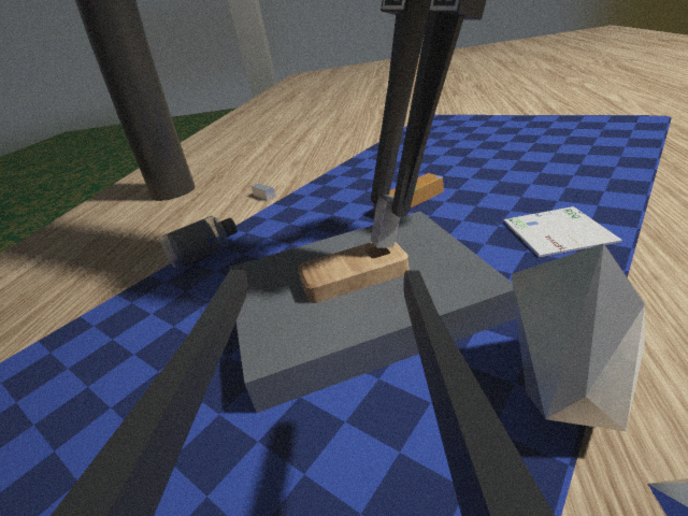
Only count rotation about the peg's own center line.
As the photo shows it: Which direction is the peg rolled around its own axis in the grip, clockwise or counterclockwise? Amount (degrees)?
20° clockwise
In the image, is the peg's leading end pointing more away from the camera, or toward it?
away
